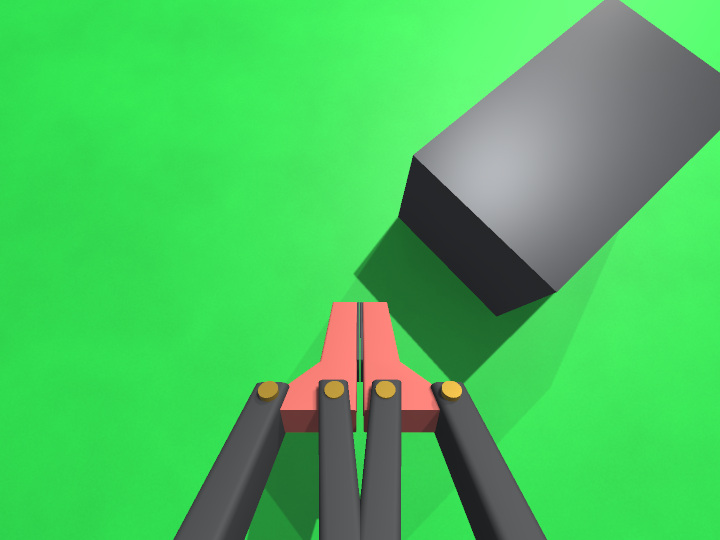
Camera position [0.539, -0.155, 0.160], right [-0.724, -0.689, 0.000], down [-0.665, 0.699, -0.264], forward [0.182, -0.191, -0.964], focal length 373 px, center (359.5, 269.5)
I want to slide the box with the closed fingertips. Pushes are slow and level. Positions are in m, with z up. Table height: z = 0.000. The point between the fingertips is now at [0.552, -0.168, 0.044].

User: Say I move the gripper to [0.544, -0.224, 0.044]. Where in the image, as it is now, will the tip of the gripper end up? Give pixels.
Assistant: [489, 208]

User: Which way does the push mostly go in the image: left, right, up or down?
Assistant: right

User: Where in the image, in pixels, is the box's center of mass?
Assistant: [550, 165]

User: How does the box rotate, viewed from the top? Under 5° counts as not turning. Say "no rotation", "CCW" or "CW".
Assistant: no rotation
